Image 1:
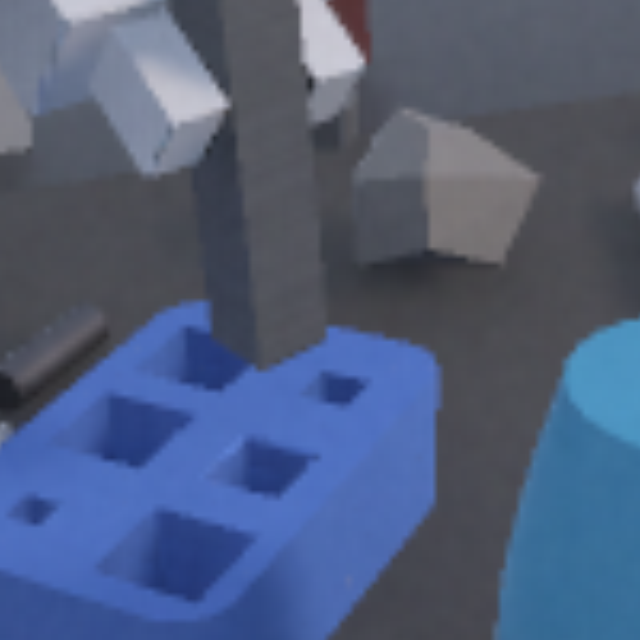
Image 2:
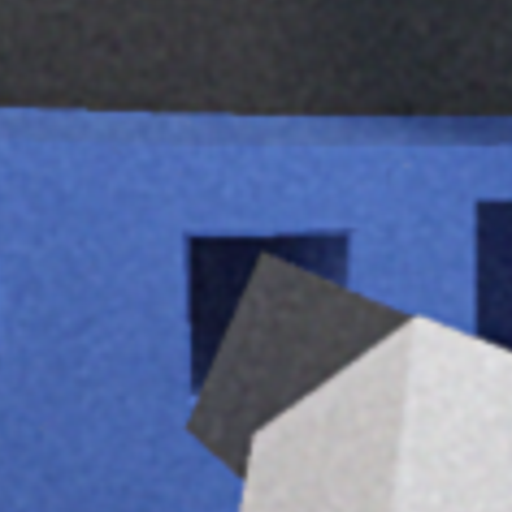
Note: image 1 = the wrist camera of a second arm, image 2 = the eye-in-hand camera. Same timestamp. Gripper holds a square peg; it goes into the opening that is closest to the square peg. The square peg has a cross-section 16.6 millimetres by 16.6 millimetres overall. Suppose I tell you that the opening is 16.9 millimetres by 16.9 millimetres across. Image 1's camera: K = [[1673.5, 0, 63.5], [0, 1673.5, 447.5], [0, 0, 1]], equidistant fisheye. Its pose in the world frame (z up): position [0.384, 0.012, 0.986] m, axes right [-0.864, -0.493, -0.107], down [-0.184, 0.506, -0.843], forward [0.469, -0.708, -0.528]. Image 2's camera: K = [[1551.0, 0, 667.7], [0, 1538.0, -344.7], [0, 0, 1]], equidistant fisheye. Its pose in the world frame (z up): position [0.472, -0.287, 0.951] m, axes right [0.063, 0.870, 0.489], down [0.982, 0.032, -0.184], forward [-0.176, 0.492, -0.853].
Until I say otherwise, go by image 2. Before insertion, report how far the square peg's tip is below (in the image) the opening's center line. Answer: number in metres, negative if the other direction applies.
-0.001

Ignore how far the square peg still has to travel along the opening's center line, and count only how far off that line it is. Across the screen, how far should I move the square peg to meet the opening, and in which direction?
4 mm to the right

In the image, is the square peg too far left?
Yes

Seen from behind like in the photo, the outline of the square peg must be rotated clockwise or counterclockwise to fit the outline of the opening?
counterclockwise

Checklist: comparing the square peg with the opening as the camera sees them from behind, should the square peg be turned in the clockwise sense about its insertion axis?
No
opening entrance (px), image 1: (260,465)
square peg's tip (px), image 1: (269,343)
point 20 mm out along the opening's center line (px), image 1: (256,381)
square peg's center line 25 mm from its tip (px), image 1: (258,235)
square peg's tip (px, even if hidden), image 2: (304,371)
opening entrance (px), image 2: (272,316)
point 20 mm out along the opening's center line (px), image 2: (330,362)
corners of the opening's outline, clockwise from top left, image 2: (190,237), (351,235), (352,390), (192,397)
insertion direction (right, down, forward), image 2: [-0.49, 0.18, 0.85]
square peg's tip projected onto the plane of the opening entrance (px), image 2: (230,307)
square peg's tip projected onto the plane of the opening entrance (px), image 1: (275,456)

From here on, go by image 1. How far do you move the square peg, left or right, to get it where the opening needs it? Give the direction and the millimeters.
3 mm left

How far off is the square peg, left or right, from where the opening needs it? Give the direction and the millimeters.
3 mm right

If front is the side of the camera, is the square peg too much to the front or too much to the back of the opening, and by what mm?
Too much to the back, 3 mm.

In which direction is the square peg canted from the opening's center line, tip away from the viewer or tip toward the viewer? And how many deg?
4° away

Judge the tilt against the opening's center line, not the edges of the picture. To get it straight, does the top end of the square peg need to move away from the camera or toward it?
Away
